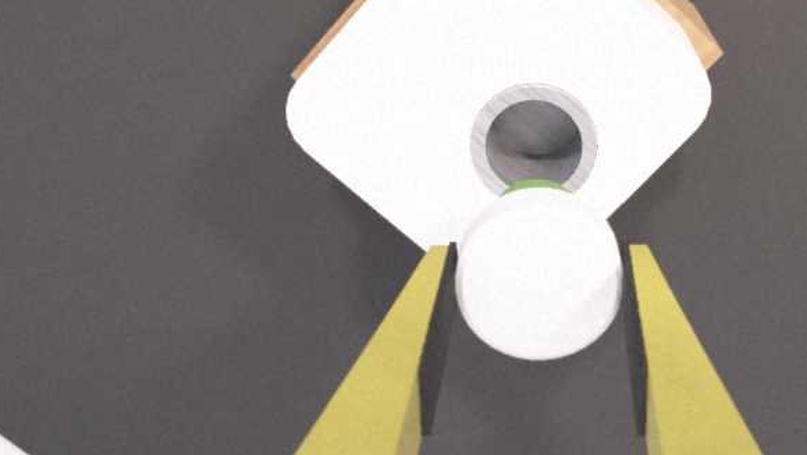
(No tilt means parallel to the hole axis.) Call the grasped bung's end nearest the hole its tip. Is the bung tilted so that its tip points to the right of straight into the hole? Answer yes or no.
no
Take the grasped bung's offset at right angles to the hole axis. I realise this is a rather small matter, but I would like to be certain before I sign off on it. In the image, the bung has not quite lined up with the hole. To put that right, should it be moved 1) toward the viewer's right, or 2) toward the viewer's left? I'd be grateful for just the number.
2
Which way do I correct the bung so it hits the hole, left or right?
left
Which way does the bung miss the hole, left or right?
right
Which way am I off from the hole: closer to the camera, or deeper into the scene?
Deeper into the scene.
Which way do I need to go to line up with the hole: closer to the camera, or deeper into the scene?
Closer to the camera.
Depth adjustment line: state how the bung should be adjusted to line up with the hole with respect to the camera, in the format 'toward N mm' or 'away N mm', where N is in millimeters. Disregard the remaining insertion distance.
toward 4.5 mm
